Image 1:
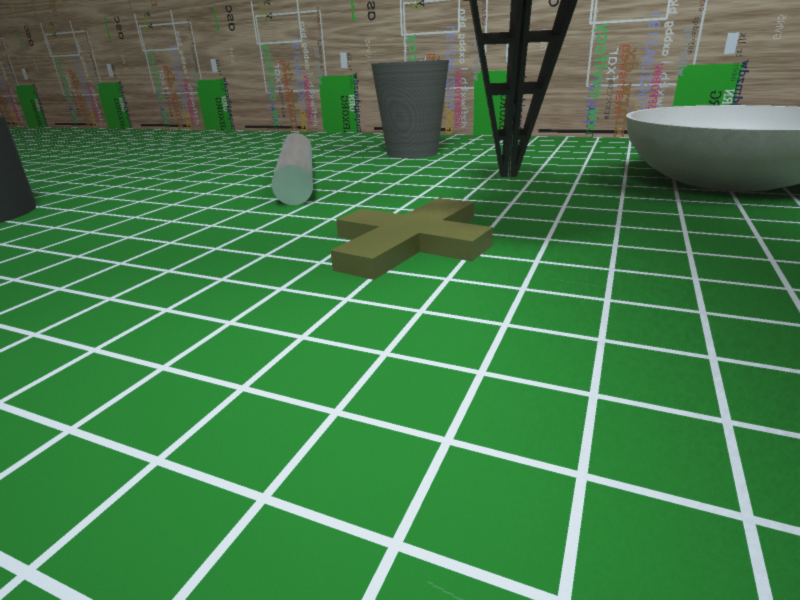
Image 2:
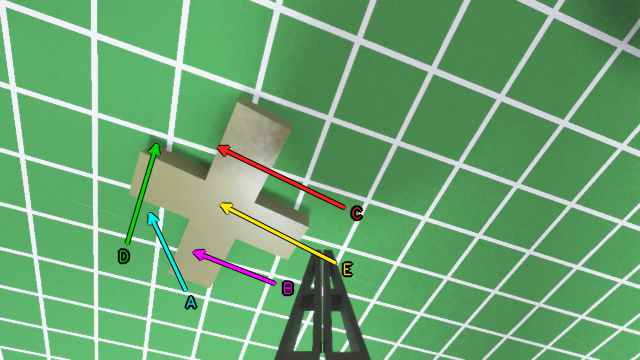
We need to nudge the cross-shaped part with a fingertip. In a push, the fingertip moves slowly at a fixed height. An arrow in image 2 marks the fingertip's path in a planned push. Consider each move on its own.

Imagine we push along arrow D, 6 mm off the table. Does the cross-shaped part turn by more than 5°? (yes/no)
yes

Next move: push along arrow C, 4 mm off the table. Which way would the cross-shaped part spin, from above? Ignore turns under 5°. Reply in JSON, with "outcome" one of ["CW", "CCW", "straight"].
{"outcome": "CCW"}
